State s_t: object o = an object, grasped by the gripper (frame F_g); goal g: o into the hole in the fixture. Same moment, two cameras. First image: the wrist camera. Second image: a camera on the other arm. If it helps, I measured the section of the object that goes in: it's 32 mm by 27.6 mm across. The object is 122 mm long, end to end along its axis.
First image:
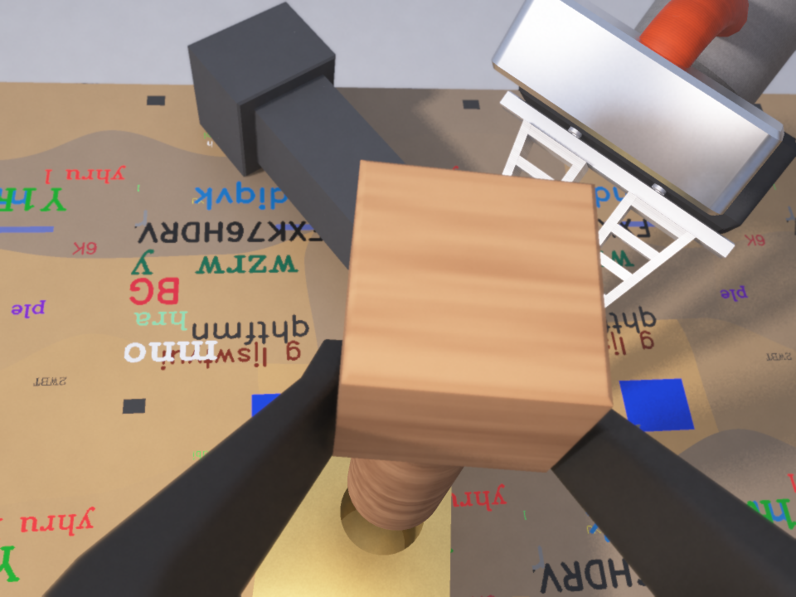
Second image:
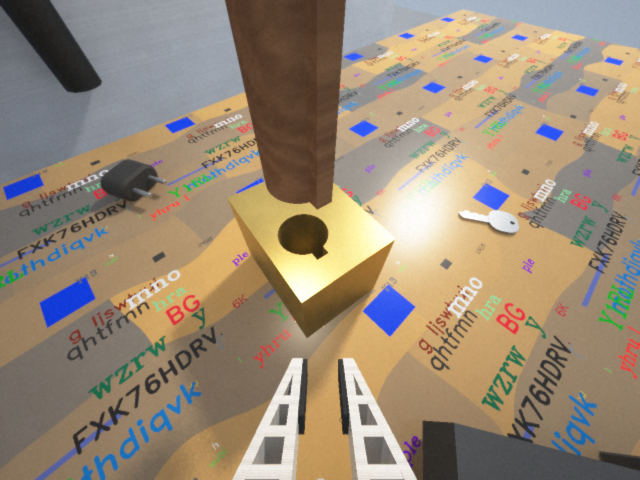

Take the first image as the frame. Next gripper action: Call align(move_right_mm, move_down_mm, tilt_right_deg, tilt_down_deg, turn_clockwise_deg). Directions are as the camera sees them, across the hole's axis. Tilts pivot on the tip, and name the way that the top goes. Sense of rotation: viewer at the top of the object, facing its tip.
align(-0.1, 0.0, 0, 0, 0)
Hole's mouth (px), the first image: (382, 511)
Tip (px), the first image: (395, 481)
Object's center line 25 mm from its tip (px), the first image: (405, 455)
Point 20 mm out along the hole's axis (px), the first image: (389, 496)
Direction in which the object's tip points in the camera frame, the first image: [-0.11, 0.46, 0.88]
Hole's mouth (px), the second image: (303, 233)
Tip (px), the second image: (298, 180)
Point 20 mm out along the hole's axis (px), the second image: (301, 208)
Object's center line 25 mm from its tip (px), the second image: (294, 122)
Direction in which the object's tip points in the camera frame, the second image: [-0.01, 0.58, 0.81]
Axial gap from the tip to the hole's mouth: 37.6 mm
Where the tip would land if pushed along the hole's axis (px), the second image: (303, 233)
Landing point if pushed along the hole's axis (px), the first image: (383, 511)
